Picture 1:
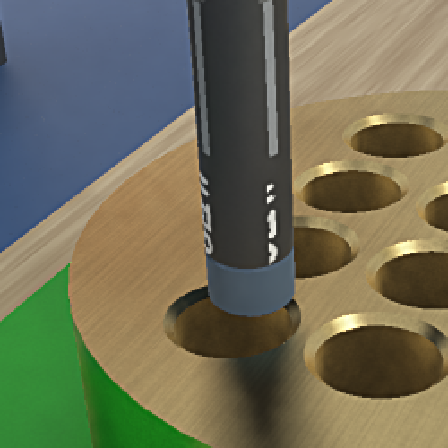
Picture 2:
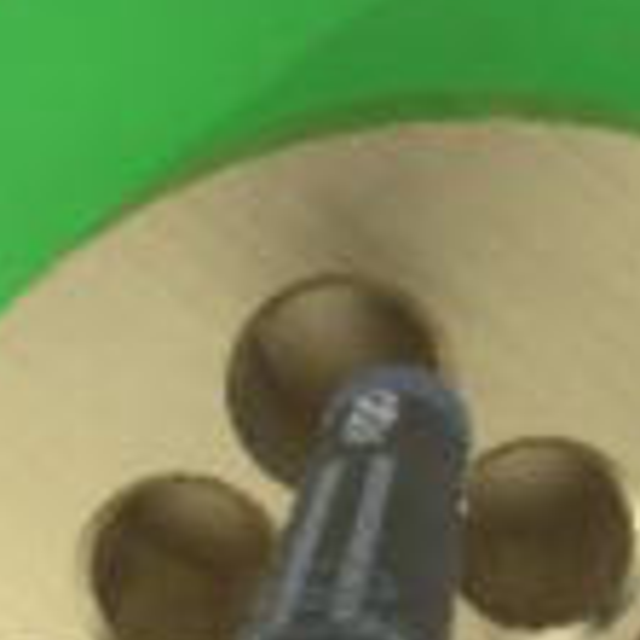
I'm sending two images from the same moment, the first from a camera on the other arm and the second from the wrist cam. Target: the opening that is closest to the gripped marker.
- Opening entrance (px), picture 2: (341, 390)
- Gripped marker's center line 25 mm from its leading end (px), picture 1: (246, 194)
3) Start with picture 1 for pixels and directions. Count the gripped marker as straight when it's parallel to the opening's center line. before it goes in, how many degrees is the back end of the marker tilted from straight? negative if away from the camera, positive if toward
+4.6°
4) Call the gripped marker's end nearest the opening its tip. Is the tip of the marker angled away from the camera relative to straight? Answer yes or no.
yes
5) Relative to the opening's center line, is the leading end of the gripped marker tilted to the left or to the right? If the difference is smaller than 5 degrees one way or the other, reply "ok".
ok
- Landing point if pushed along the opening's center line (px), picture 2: (398, 435)
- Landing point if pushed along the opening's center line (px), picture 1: (251, 296)
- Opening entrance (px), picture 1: (231, 317)
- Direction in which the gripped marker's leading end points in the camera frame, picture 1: [0.08, 0.86, 0.51]
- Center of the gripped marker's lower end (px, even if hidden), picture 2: (398, 437)
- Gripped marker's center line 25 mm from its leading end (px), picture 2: (383, 500)
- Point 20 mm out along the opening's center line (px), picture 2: (338, 434)
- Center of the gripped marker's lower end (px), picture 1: (251, 292)
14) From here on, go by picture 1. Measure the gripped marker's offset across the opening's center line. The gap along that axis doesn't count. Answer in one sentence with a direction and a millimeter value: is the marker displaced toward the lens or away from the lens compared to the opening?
It is displaced 7.9 mm away from the lens.
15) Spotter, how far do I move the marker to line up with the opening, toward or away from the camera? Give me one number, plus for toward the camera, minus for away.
+7.9 mm
